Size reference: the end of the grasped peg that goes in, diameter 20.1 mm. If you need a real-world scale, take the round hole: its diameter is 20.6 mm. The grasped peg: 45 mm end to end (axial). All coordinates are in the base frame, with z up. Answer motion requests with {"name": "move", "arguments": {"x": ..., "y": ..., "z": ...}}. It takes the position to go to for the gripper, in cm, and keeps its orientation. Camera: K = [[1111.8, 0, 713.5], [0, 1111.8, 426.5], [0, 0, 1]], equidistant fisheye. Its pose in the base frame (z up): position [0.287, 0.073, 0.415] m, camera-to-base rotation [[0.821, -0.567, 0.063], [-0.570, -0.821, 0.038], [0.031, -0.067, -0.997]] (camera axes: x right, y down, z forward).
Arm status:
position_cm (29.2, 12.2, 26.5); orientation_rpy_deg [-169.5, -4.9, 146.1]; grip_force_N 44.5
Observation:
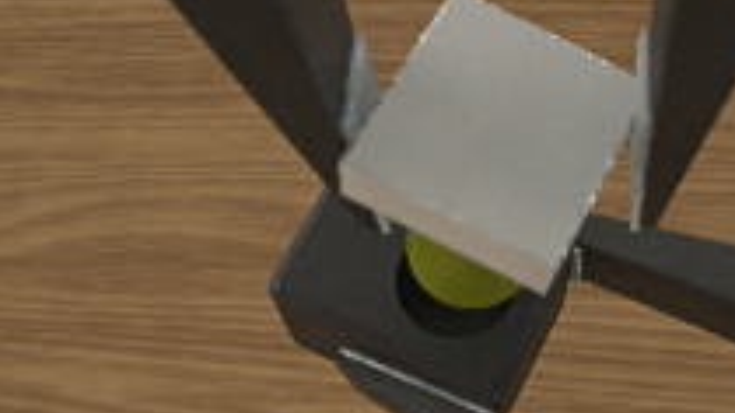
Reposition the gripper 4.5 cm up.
{"name": "move", "arguments": {"x": 29.2, "y": 12.2, "z": 31.0}}
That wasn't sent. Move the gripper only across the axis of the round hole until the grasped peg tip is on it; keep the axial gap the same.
{"name": "move", "arguments": {"x": 29.0, "y": 12.3, "z": 26.6}}
